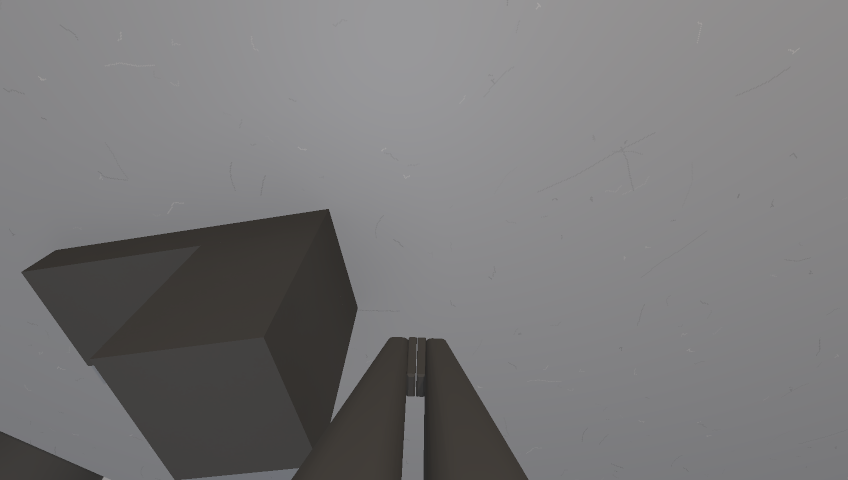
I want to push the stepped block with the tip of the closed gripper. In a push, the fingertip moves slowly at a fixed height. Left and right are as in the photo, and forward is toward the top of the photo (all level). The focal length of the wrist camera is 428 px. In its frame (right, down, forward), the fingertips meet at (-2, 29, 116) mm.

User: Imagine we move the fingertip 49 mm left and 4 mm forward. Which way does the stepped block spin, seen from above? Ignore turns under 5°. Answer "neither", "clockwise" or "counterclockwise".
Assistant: counterclockwise

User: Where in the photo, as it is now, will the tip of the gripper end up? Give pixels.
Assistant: (234, 333)

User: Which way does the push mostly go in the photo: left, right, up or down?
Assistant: left
